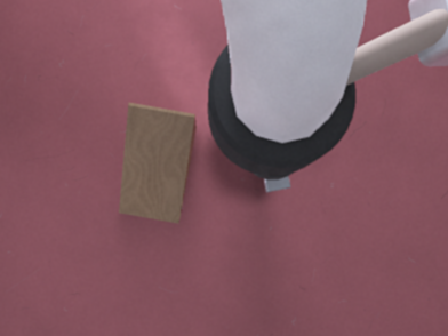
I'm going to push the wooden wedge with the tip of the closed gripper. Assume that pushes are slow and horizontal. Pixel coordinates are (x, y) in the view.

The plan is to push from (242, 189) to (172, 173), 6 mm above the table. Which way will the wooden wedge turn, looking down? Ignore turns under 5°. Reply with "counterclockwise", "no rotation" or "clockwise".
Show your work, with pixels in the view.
In the view, it goes mostly left.
The center of mass is at (158, 153).
The push's line passes below the center of mass.
Pushing left, below the center of mass, turns it clockwise.
Answer: clockwise
